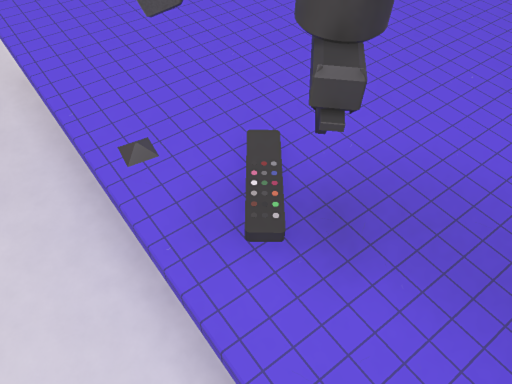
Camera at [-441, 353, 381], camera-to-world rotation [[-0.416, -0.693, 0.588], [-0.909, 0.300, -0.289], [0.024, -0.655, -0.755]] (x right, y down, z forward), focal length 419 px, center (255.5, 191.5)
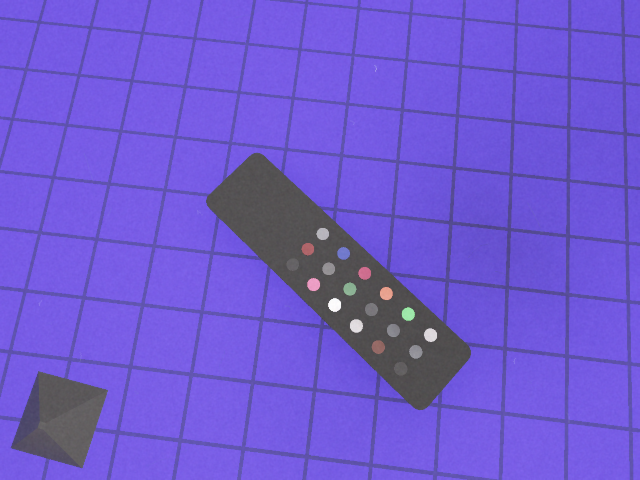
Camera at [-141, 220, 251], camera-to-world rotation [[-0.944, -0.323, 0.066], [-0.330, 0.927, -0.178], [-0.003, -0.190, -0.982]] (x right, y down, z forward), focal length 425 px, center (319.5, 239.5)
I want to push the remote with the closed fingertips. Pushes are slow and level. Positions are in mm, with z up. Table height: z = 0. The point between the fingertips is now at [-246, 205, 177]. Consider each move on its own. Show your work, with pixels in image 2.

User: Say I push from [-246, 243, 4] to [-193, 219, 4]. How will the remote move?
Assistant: Center of mass: [333, 275]
Path: [490, 426] to [410, 350]
The line of the push goes through the center of mass.
That leaves almost no lever to turn it.
Answer: It slides along with almost no turn.

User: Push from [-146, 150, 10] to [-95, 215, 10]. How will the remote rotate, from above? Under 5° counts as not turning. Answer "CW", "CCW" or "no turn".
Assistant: Center of mass: [333, 275]
Path: [369, 210] to [249, 285]
Looking along the push, its line passes 21 mm right of the center of mass.
Pushing on the right turns it counterclockwise.
Answer: CCW
